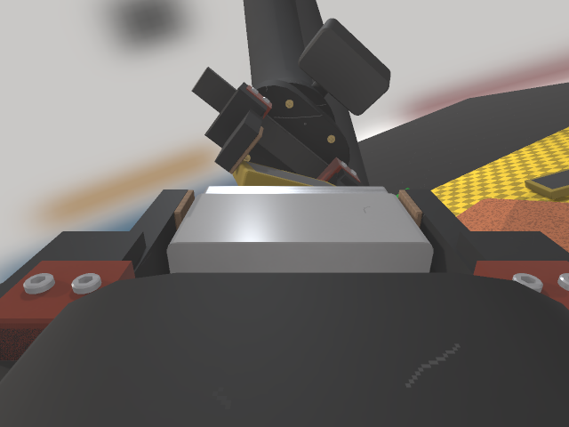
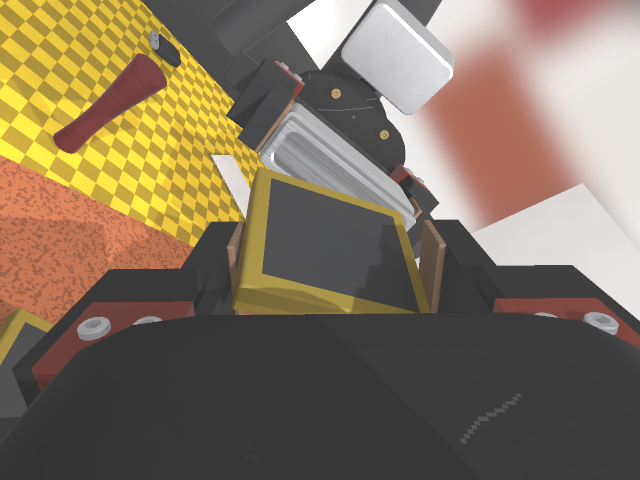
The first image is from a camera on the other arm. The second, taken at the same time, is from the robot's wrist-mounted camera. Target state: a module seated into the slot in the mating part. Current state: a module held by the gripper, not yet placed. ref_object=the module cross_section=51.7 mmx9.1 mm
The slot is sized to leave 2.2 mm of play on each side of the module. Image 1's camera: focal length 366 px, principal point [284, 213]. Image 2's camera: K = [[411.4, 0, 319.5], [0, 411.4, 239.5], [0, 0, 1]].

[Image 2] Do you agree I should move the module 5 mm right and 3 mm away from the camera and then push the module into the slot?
Not yet. Tilt the module's tail end 16 degrees towards the camera, pivoting on its leading end. Roll it 17 degrees clockwise, as seen from its tail end. Then make that move, and push it straight in.

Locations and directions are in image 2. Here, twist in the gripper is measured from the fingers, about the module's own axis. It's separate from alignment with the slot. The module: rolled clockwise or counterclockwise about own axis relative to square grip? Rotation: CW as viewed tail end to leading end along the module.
clockwise

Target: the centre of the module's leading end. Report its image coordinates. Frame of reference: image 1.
[307, 197]

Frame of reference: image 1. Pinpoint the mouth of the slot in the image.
[295, 211]

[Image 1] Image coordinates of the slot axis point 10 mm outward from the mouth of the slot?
[294, 199]

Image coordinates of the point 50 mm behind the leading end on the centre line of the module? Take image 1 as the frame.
[282, 179]

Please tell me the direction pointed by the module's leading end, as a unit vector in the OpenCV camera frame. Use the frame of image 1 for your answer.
[0.20, 0.23, -0.95]

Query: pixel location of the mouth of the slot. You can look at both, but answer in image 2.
[340, 191]

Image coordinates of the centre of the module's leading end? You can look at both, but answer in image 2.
[328, 200]

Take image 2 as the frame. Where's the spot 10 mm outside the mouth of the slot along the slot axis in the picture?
[342, 200]

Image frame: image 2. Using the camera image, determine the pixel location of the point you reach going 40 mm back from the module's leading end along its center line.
[336, 288]

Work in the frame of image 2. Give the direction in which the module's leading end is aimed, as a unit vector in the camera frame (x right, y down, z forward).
[-0.04, -0.65, 0.76]

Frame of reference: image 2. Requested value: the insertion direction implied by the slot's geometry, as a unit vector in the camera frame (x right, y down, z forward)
[0.00, -0.41, 0.91]

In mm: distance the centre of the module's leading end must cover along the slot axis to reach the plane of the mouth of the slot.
16 mm

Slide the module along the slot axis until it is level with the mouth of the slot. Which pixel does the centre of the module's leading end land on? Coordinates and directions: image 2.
[327, 186]

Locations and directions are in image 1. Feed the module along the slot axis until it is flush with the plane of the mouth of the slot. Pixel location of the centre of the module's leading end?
[309, 214]
